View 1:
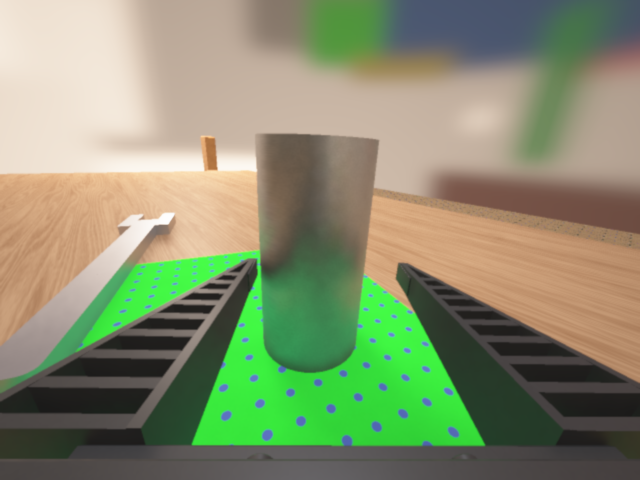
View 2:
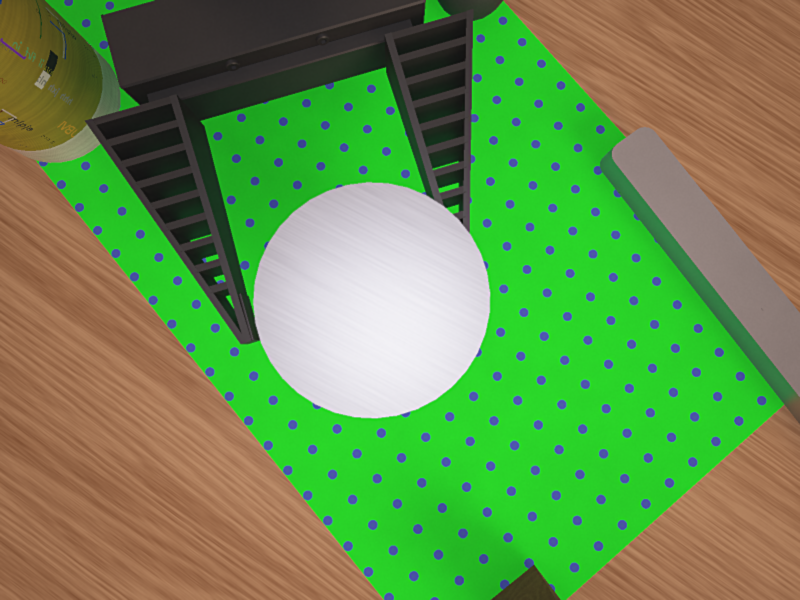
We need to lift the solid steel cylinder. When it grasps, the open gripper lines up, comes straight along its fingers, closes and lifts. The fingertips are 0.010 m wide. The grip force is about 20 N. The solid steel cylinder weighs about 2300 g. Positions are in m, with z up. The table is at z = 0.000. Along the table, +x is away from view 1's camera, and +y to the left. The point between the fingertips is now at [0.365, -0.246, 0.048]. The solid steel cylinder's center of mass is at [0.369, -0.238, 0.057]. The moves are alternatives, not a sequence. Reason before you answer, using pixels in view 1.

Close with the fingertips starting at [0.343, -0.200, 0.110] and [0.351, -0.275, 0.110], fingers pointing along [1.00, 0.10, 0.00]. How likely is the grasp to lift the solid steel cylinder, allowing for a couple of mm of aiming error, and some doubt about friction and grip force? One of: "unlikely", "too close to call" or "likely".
Open fingertips: [215, 141] and [408, 150]
Their height above the table: 0.110 m
Way in: clear.
The fingers overlap it by 0.007 m from their tips.
They meet a corner or a slope.
That's too steep for friction to hold.
Answer: unlikely

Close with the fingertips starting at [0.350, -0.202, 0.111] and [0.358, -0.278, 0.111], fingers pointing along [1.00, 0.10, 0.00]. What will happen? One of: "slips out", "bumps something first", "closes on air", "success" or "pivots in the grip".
Open fingertips: [228, 139] and [409, 148]
Their height above the table: 0.111 m
Way in: clear.
The fingers overlap it by 0.013 m from their tips.
They meet a corner or a slope.
That's too steep for friction to hold.
Answer: slips out
